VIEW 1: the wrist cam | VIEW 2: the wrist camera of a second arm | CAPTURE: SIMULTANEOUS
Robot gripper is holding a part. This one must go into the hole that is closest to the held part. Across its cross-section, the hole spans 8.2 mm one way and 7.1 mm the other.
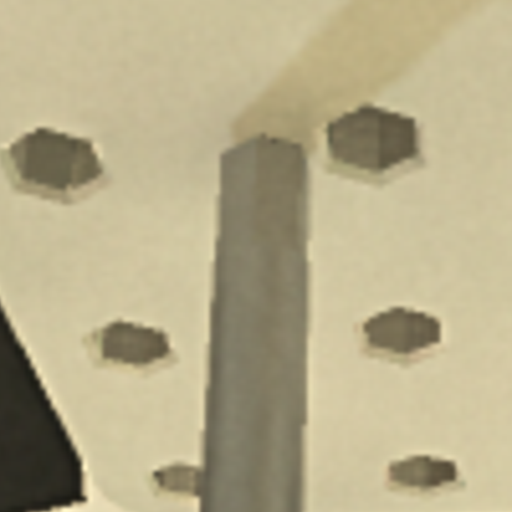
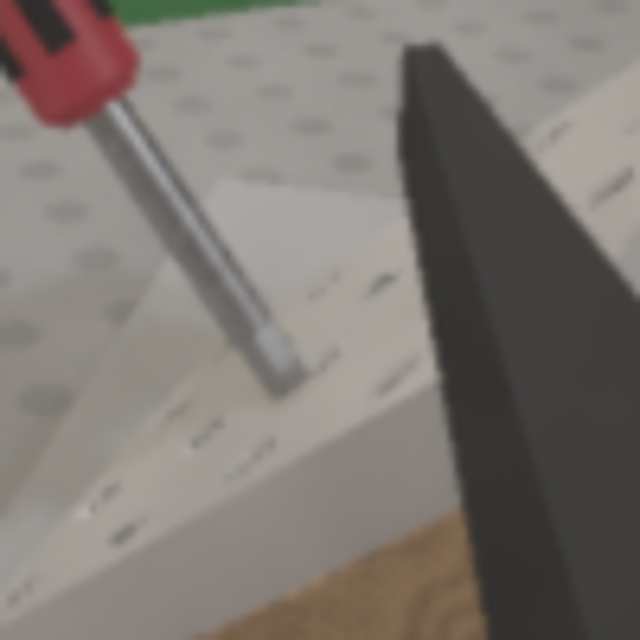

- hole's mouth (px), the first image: (372, 147)
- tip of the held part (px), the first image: (266, 158)
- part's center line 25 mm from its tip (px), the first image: (253, 447)
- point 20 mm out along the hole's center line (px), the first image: (366, 357)
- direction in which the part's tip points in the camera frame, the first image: [0.03, -0.91, 0.42]
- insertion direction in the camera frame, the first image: [0.05, -0.85, 0.52]
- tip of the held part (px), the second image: (291, 387)
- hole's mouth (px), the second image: (321, 363)
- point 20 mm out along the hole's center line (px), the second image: (235, 257)
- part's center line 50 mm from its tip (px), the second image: (96, 98)
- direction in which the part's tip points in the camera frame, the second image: [0.56, 0.83, 0.03]
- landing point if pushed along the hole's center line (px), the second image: (296, 394)
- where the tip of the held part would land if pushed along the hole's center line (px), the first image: (267, 146)

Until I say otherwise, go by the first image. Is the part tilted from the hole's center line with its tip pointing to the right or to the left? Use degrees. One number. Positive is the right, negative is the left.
-1

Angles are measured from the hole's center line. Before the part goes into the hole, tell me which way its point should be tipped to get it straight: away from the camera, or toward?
Away

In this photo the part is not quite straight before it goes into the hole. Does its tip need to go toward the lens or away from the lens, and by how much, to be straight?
Away from the lens, 6°

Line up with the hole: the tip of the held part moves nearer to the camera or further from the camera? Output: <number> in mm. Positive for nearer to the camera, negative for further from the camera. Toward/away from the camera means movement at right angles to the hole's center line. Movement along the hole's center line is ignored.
0.5
